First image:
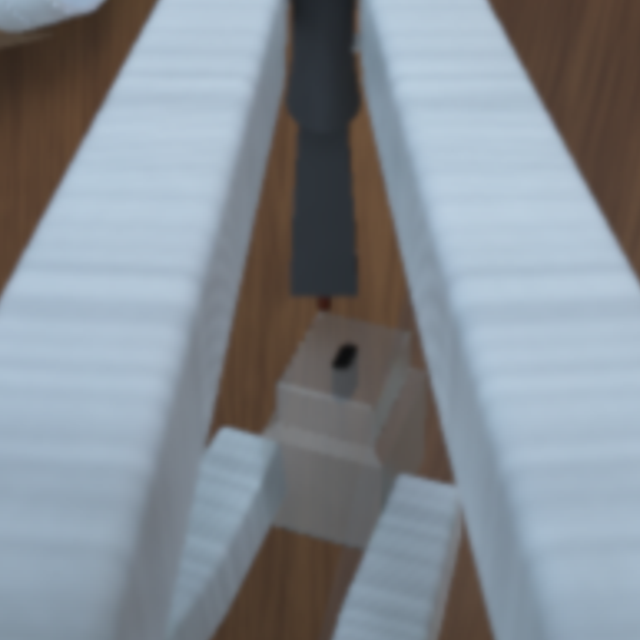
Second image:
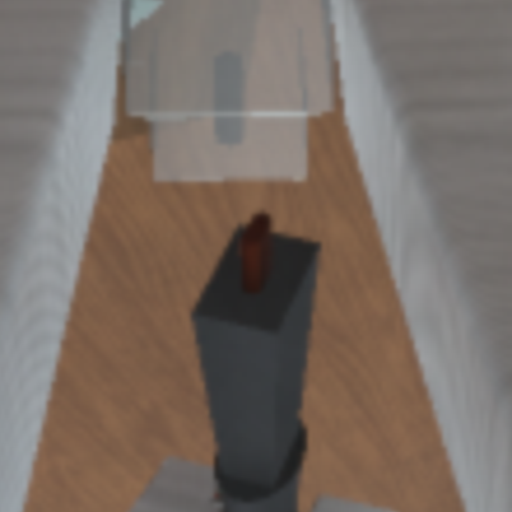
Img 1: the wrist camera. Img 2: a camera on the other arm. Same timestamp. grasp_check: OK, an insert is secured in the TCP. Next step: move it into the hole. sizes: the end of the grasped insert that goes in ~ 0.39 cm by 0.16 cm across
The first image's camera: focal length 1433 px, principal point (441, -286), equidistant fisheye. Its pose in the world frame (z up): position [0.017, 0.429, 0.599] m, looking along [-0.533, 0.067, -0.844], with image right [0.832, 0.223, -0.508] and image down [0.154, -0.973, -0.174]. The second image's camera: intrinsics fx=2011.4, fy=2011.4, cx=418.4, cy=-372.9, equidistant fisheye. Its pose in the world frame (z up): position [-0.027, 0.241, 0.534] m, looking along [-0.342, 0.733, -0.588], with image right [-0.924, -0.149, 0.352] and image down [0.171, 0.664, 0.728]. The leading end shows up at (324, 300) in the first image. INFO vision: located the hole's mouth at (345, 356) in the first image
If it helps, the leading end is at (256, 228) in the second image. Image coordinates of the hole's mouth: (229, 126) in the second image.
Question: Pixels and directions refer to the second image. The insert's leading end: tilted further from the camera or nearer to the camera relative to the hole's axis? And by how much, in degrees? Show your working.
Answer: Leading end at (256, 228)
30 mm back along its center line: (261, 489)
If it were straight, that would be at (263, 494)
The difference has a component of 4.1 px further from the camera
At about 8.79 px/mm, that's 4.1 / 8.79 = 0.5 mm
Its tail end leans asin(0.5 / 30) = 1° that way, so its leading end points nearer to the camera
Final answer: nearer, 1°

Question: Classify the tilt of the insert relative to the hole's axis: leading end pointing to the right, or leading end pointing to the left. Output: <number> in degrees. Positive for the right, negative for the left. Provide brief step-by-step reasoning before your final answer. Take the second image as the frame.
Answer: Leading end at (256, 228)
30 mm back along its center line: (261, 489)
If it were straight, that would be at (263, 494)
The difference has a component of 1.4 px to the left
At about 12.06 px/mm, that's 1.4 / 12.06 = 0.1 mm
Its tail end leans asin(0.1 / 30) = 0° that way
Final answer: 0

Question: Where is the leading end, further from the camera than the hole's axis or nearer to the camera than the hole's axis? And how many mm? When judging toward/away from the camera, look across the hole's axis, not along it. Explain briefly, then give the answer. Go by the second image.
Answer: The second image: leading end at (256, 228), hole at (229, 126)
The first image: leading end at (324, 300), hole at (345, 356)
Let g be the gap along the axis, d the offset away from the second image's camera, and s the offset to the right in the second image
s ≈ 1.8 mm
In the second image it looks 7.7 mm out along the axis: 0.79 g - 0.62 d = 7.7
In the first image it looks 6.0 mm out along the axis: 0.72 g + 0.65 d + 0.23 s = 6.0
Solving: g = 8.8 mm, d = -1.2 mm
Final answer: nearer, 1.2 mm
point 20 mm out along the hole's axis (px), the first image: (343, 213)
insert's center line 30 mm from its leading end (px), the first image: (323, 55)
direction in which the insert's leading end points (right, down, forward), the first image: [-0.04, 0.95, 0.30]
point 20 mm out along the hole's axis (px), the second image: (235, 325)
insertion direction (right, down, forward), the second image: [0.03, -0.91, -0.41]
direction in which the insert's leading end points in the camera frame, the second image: [0.04, -0.91, -0.42]
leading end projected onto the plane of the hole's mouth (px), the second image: (254, 136)
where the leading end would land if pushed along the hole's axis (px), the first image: (325, 360)

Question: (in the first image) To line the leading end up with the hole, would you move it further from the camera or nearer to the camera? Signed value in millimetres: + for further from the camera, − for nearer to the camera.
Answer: 0.5
